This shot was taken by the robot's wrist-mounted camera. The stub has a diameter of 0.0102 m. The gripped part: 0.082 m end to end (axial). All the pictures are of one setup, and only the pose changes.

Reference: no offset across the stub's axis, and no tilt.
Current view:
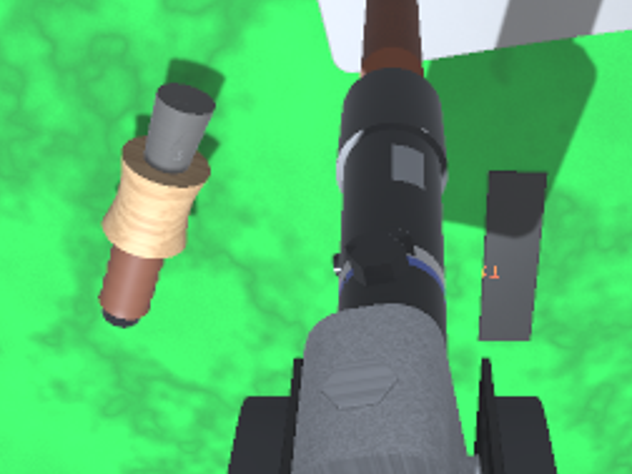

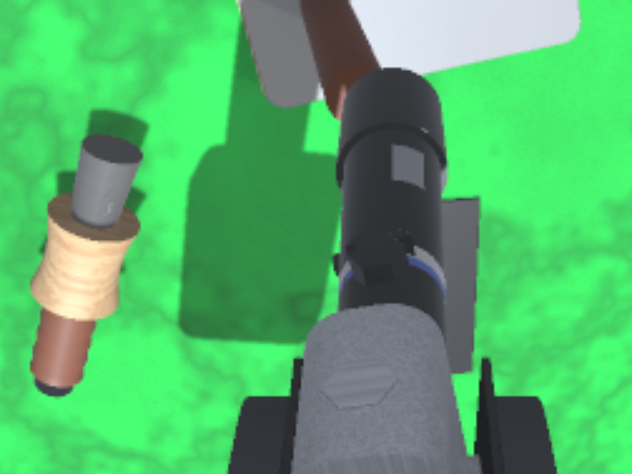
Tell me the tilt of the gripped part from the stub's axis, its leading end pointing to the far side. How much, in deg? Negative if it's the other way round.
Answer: 0
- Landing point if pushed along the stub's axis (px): (383, 92)

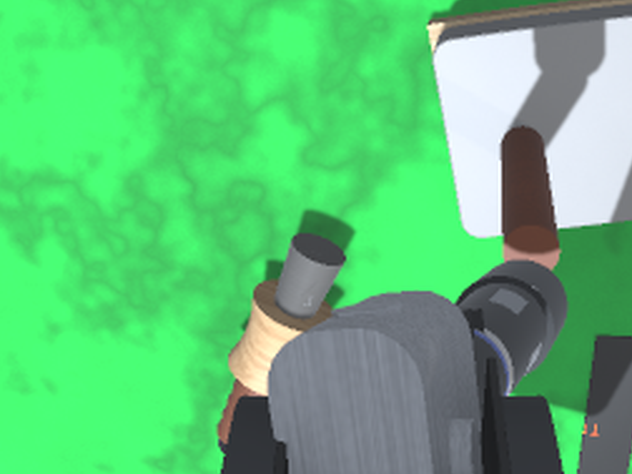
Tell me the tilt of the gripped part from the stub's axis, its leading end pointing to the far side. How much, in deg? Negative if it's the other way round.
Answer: 18
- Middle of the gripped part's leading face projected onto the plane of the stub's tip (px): (519, 251)

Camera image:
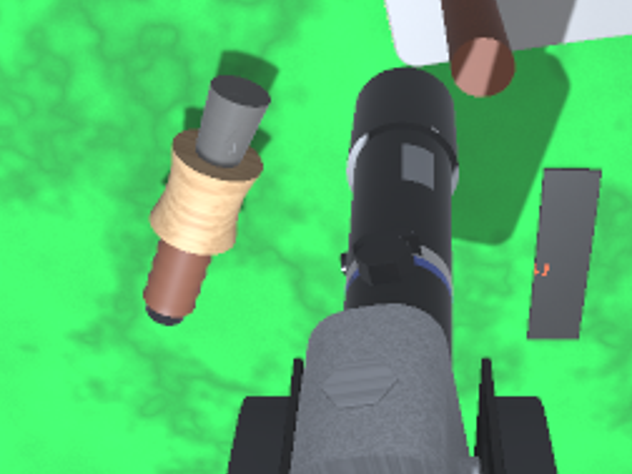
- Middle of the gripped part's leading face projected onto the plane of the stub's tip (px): (404, 82)

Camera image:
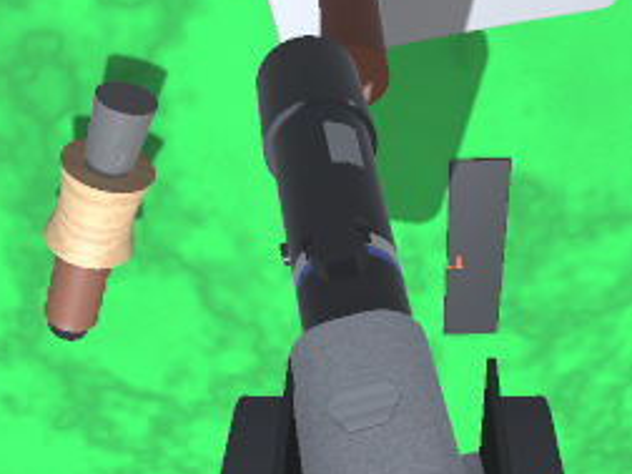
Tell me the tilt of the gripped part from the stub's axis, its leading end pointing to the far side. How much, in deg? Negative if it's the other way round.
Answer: -3
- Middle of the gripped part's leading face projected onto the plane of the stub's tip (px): (306, 77)

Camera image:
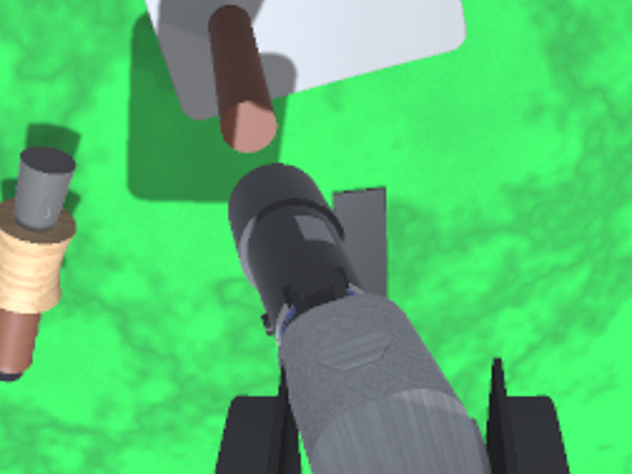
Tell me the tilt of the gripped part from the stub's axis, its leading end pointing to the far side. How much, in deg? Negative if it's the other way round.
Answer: 12
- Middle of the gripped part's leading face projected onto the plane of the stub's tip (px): (257, 126)
